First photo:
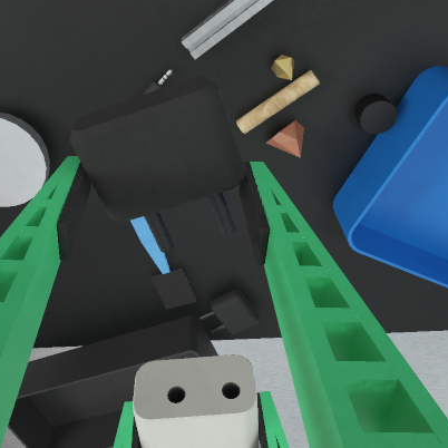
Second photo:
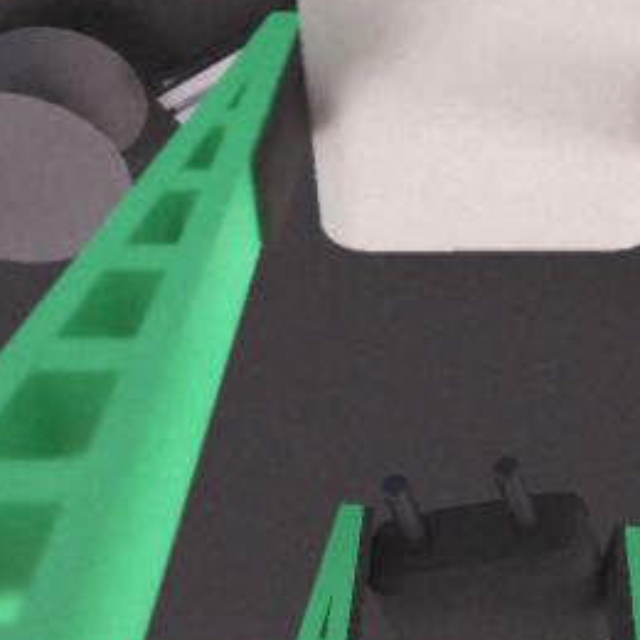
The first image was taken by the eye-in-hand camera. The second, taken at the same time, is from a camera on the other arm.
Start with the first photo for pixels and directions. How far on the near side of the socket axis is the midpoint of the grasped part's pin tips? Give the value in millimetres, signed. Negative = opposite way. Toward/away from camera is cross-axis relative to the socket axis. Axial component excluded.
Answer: -3.9

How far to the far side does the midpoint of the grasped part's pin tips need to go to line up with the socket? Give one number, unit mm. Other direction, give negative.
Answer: -3.9

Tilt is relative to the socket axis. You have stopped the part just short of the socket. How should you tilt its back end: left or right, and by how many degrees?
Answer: Right, 14°

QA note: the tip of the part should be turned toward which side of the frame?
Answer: Left

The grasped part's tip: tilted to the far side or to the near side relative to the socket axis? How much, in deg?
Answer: 0°

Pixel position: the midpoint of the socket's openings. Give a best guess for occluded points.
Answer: (203, 392)

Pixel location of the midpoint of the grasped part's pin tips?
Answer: (197, 239)

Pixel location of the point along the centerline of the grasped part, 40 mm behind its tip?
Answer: (148, 123)

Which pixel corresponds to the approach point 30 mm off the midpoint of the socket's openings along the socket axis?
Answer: (196, 330)

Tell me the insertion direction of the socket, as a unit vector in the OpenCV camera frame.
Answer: [0.09, 0.89, 0.45]

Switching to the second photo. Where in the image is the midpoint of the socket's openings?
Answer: (466, 204)

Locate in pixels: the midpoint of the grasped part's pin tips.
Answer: (449, 475)

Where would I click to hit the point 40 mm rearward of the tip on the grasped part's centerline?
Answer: (504, 609)

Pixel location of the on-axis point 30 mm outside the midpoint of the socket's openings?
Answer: (468, 361)

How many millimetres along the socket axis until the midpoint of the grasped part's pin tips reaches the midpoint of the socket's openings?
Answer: 62.7 mm

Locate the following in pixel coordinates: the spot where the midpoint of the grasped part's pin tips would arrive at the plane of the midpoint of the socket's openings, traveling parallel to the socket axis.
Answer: (441, 182)

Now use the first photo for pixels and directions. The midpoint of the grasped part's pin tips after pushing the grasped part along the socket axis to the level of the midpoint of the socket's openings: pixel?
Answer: (212, 381)

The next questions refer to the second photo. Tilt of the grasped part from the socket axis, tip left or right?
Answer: left

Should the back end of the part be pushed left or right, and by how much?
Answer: Left, 14°
